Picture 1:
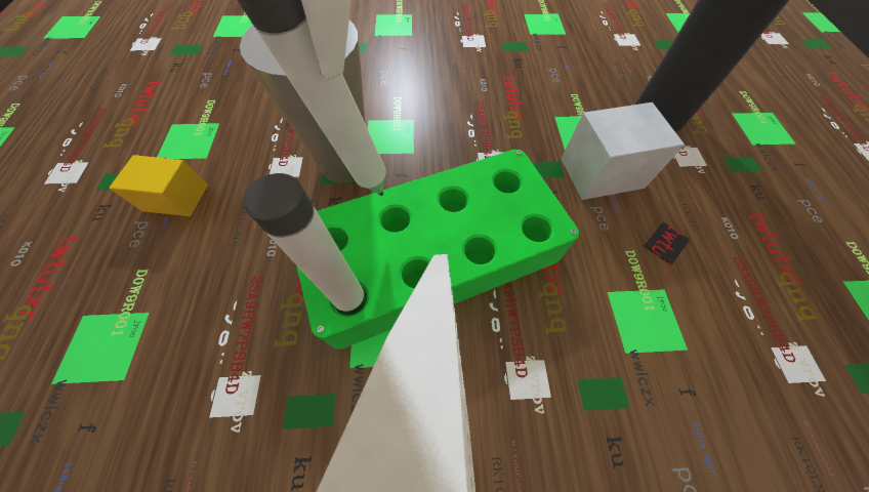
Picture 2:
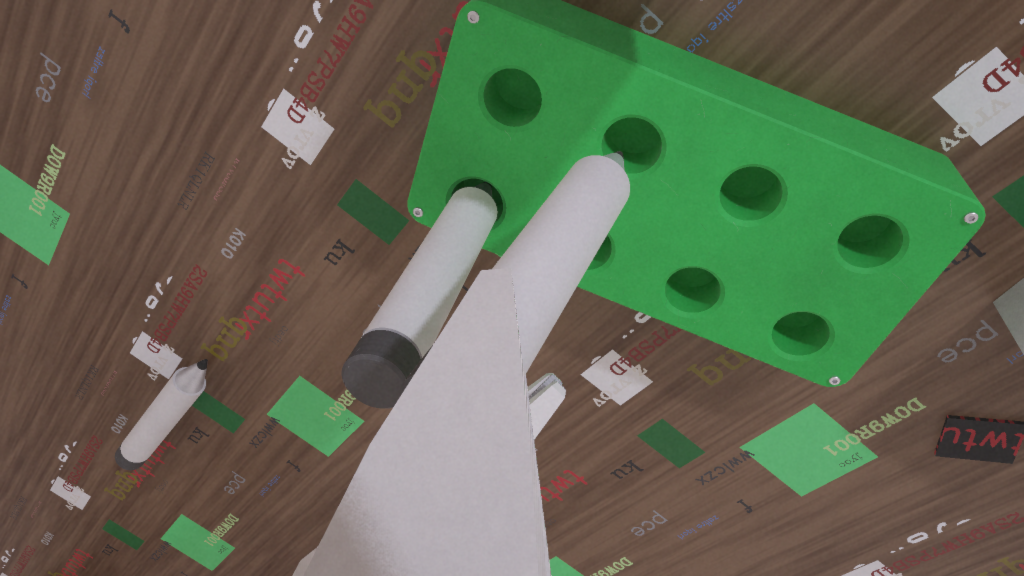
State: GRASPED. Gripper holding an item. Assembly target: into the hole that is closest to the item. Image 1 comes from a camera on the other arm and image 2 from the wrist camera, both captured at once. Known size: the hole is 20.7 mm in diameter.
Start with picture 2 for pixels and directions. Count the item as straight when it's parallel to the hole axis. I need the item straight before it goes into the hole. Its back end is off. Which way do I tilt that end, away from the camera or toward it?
Toward the camera.
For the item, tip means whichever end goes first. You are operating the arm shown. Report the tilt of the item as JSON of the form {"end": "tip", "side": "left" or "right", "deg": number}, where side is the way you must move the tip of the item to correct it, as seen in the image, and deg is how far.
{"end": "tip", "side": "left", "deg": 9.5}
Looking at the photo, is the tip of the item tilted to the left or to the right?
To the right.
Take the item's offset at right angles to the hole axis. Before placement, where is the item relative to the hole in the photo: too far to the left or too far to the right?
It's too far to the left.
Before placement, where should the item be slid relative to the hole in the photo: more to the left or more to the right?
It should be slid more to the right.
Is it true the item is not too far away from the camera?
Yes
